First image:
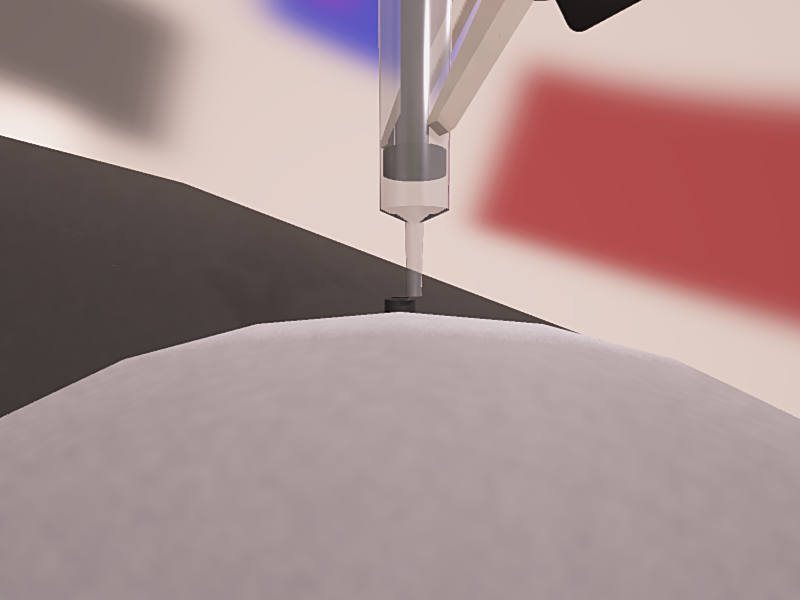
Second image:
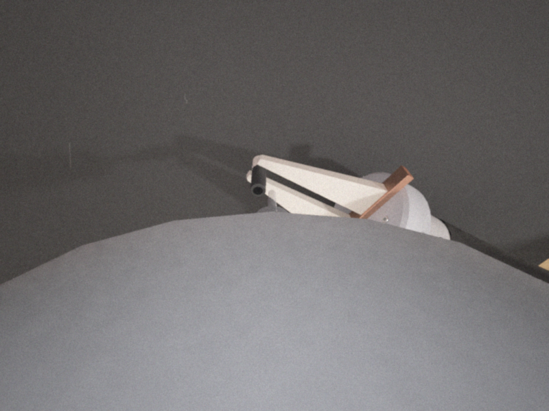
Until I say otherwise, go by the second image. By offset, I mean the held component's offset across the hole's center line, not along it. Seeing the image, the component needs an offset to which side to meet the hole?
The left

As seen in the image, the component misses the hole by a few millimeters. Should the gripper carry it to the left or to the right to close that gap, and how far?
To the left, 8.0 mm
